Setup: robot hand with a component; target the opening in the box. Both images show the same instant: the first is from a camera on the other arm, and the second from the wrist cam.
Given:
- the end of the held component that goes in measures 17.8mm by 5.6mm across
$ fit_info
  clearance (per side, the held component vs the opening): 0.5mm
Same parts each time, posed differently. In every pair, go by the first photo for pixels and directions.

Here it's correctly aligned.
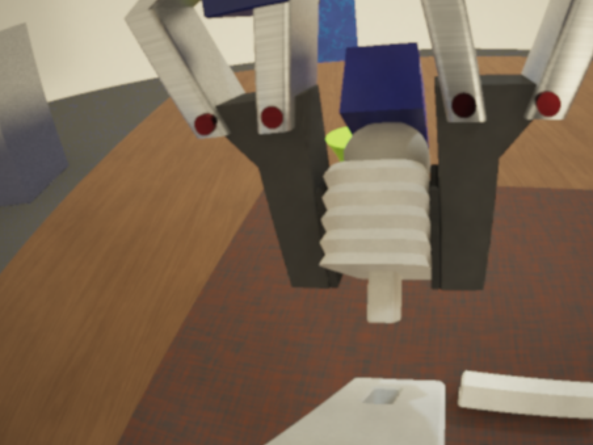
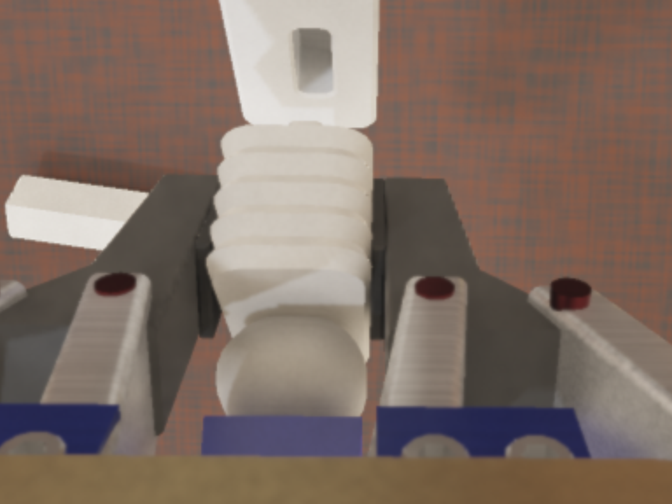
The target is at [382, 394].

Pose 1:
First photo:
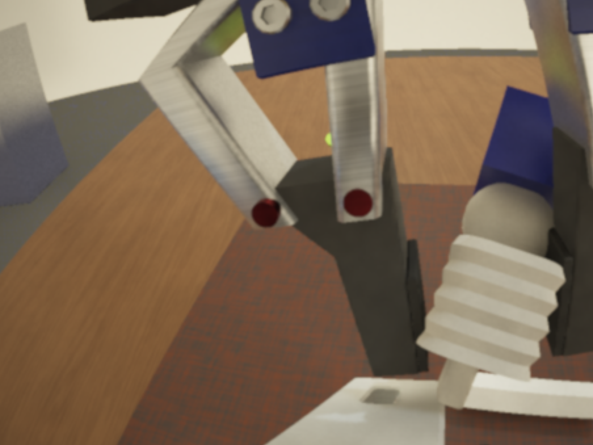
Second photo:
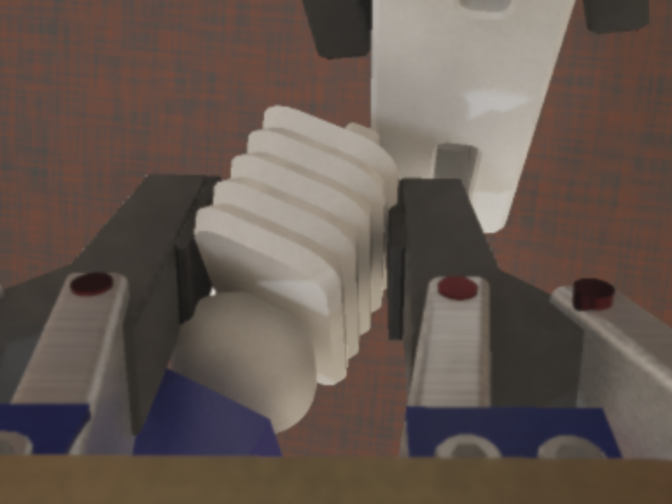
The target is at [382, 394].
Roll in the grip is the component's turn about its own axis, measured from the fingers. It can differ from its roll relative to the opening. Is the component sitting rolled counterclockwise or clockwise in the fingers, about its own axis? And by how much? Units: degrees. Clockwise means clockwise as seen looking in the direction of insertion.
0°
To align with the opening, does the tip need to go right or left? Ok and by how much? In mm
left, 14.6 mm
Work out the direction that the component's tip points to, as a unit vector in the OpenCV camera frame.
[-0.35, 0.93, -0.13]

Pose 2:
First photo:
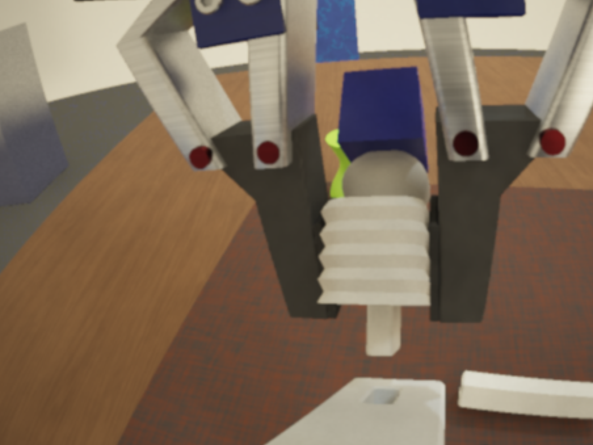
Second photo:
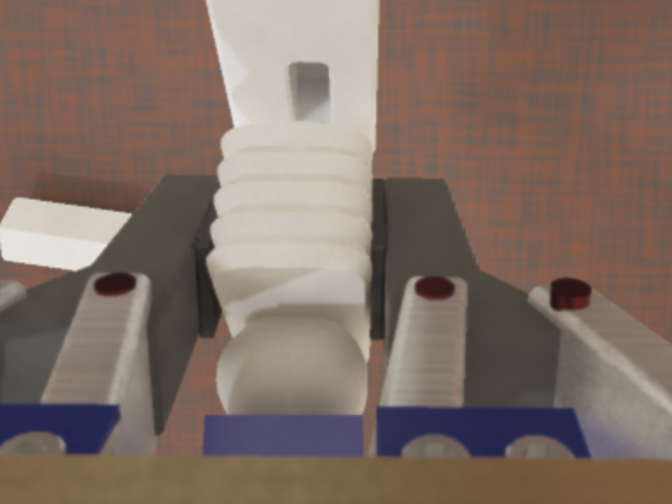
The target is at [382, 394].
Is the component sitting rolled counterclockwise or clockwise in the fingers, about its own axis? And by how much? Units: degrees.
0°
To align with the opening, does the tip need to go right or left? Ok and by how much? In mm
0.0 mm
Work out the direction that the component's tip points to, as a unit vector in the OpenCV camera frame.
[-0.03, 0.97, -0.22]

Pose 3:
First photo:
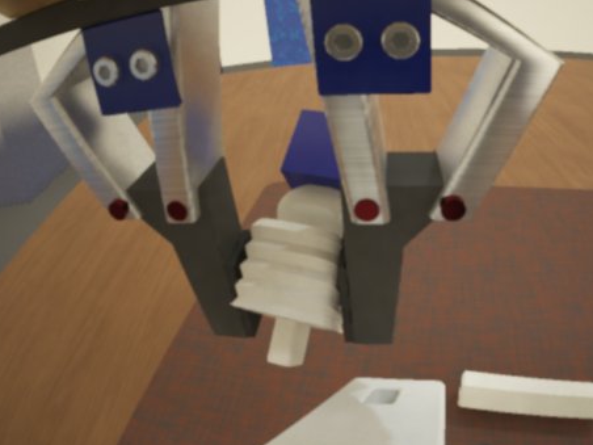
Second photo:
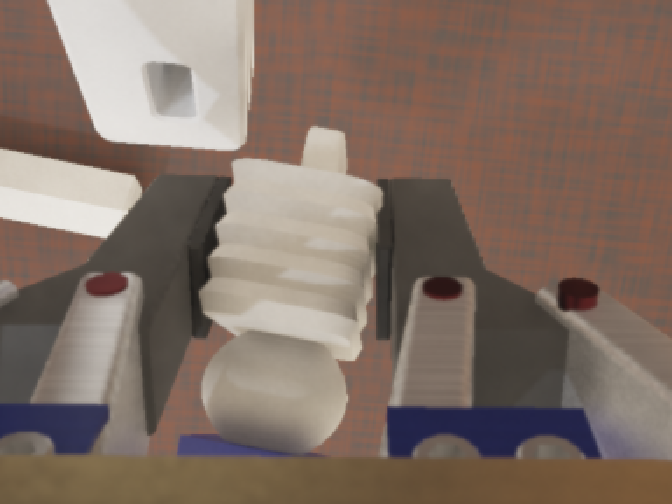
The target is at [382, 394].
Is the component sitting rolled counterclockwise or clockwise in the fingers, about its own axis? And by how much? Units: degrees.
counterclockwise, 1°
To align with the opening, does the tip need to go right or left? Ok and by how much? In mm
right, 23.4 mm
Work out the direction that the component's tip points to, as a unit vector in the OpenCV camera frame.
[-0.20, 0.93, -0.30]

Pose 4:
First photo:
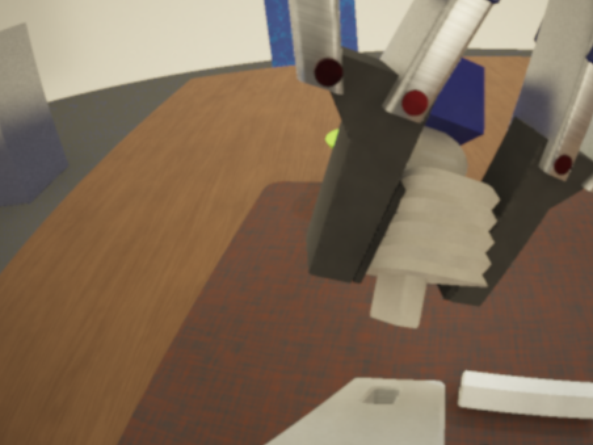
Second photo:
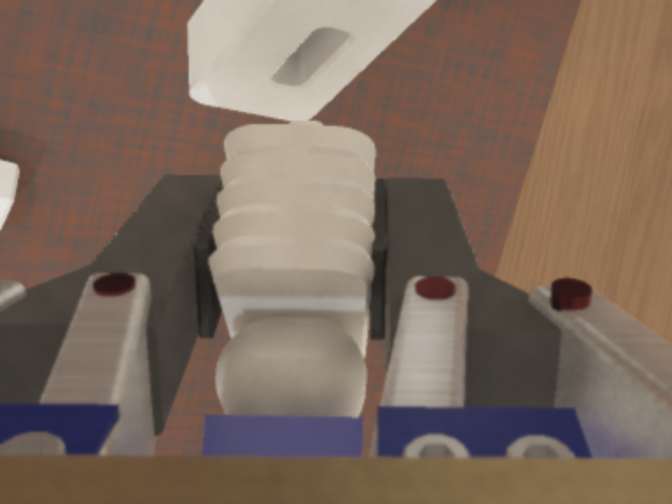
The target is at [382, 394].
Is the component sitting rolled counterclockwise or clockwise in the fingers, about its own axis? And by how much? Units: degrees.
clockwise, 2°
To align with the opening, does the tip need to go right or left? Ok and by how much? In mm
left, 1.7 mm
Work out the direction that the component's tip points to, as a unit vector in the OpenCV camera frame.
[-0.19, 0.96, -0.19]
